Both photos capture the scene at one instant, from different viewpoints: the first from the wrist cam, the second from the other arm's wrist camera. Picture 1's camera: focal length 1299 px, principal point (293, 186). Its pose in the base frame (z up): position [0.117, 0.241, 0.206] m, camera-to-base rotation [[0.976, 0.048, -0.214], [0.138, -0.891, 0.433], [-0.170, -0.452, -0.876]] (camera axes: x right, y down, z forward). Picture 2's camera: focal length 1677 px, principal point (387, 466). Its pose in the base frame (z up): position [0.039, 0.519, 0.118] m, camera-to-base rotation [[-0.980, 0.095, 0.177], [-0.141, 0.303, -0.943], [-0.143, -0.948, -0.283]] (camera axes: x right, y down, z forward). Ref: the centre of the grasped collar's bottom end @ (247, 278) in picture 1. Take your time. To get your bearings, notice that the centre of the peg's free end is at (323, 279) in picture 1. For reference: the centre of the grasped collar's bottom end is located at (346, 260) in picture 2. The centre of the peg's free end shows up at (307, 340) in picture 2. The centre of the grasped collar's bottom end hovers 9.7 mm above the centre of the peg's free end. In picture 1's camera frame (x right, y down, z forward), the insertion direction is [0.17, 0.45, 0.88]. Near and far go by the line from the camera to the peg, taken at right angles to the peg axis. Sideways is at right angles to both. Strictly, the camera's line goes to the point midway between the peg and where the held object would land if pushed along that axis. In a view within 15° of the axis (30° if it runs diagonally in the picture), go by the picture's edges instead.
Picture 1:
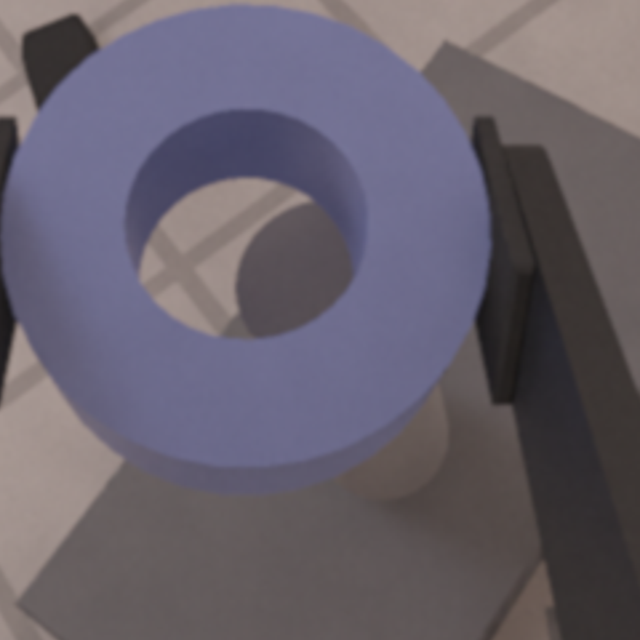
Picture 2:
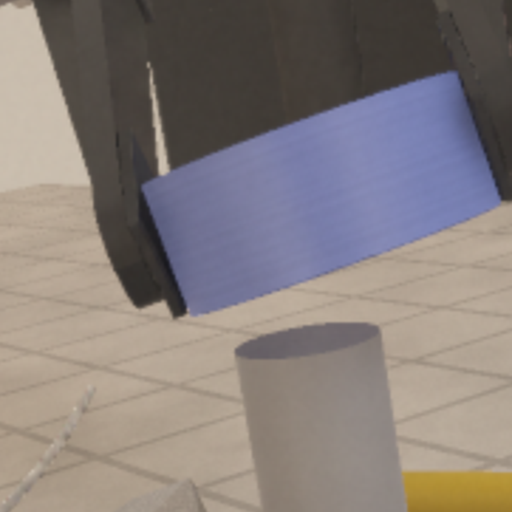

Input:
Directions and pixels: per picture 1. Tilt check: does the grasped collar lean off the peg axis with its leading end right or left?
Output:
left
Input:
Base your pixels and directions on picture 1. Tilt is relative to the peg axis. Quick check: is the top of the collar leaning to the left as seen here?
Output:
No.
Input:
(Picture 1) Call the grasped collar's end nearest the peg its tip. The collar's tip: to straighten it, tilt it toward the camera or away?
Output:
Toward, by 11°.
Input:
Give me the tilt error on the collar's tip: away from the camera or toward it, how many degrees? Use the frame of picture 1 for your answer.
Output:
Away from the camera, 11°
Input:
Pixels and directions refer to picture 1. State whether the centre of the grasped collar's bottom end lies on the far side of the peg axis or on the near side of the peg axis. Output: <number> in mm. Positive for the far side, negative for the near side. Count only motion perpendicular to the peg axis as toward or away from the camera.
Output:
-0.6
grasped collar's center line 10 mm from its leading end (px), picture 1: (247, 249)
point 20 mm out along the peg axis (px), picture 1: (293, 202)
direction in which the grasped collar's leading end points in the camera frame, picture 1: [-0.03, 0.35, 0.93]
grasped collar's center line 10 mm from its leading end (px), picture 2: (321, 191)
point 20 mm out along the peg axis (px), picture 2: (284, 196)
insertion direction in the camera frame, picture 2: [0.14, 0.95, 0.28]
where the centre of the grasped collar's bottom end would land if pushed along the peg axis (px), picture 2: (356, 328)
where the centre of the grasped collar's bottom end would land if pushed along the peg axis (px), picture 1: (264, 311)
